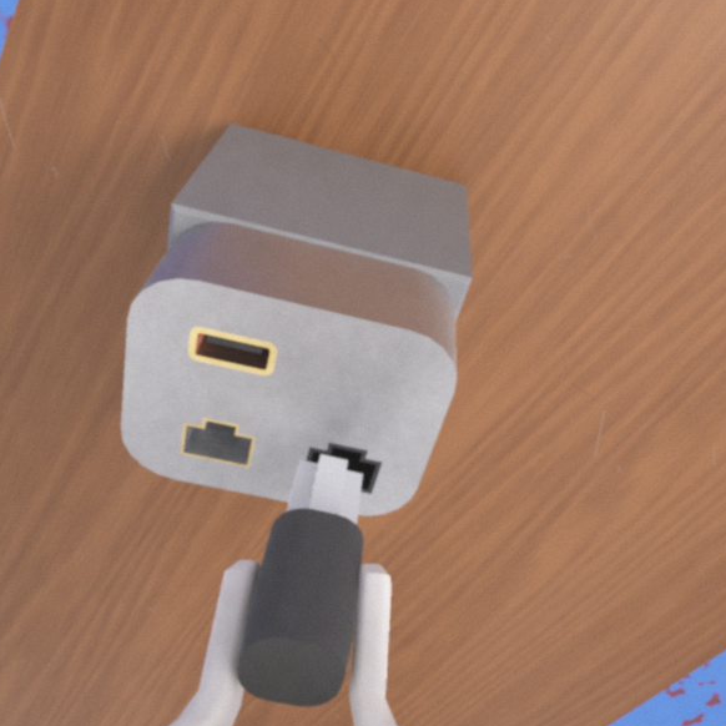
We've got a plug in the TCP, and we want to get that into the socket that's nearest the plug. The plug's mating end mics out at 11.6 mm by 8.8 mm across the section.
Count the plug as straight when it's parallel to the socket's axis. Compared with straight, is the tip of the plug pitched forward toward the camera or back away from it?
The tip is pitched back away from the camera.
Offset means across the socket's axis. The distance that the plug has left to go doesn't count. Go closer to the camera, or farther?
Farther.
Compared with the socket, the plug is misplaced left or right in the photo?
Left
